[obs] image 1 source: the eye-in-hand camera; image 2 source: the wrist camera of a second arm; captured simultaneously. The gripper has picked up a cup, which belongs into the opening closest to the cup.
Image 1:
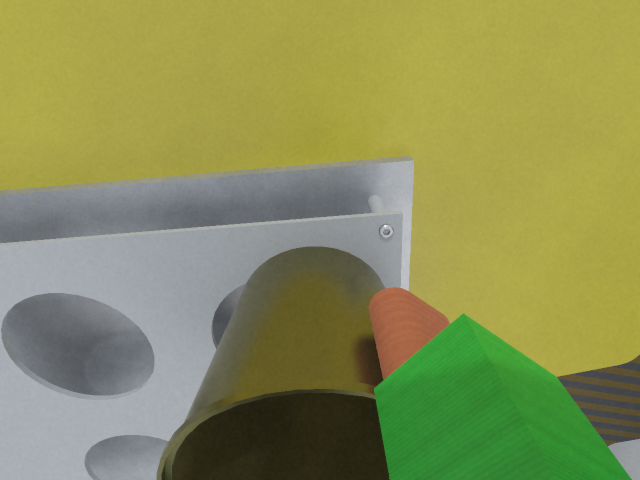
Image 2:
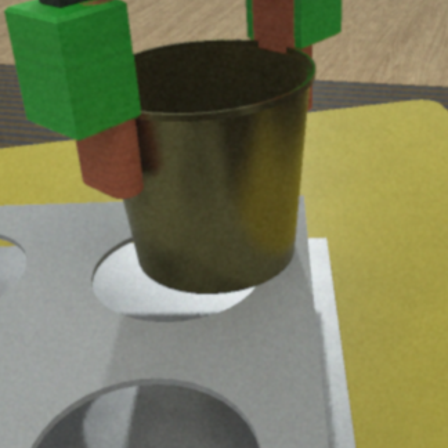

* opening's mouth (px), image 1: (285, 336)
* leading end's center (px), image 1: (314, 309)
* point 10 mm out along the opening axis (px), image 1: (283, 355)
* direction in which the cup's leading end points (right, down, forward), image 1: [-0.02, -0.47, 0.88]
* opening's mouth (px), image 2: (176, 269)
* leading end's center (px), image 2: (215, 248)
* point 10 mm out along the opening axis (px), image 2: (173, 243)
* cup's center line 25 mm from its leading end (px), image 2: (210, 184)
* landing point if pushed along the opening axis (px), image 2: (215, 248)
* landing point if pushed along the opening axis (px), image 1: (314, 309)
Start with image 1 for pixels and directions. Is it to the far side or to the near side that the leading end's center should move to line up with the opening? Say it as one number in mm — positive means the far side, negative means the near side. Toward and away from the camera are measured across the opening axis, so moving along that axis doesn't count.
+13.8
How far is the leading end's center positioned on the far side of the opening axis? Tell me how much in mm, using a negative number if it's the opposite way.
-13.8
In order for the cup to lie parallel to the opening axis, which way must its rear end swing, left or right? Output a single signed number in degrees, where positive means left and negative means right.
0
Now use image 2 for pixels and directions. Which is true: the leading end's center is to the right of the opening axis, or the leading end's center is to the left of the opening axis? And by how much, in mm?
13.9 mm right
